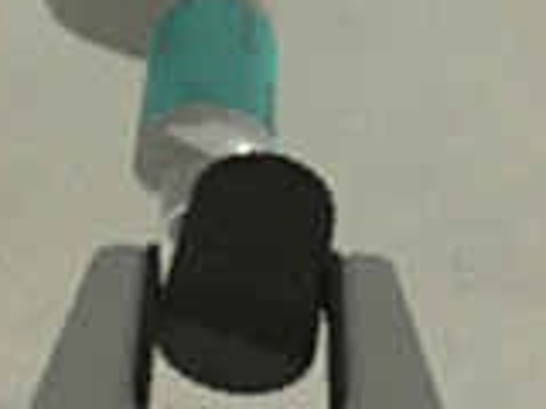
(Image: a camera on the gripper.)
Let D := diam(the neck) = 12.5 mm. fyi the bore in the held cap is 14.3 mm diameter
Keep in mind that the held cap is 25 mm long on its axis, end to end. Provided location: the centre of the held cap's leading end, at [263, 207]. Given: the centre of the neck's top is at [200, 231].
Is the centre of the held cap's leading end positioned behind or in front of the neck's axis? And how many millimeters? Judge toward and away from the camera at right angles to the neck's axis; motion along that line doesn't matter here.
in front, 15.3 mm
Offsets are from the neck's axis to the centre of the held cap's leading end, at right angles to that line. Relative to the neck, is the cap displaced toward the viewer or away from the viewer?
Toward the viewer
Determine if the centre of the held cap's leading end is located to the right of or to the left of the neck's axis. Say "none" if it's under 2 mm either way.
right
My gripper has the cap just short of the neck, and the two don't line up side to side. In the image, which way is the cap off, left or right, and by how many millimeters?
Right, 8.8 mm
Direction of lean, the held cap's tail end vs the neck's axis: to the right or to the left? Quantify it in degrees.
left, 7°
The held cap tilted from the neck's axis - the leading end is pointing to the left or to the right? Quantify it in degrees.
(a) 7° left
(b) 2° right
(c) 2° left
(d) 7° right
d
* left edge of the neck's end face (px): [158, 228]
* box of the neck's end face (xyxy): [158, 203, 242, 257]
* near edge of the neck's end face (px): [201, 203]
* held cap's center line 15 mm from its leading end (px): [246, 283]
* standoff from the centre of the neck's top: 8.4 mm
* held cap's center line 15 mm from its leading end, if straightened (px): [261, 292]
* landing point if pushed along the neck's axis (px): [264, 163]
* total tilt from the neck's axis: 9°
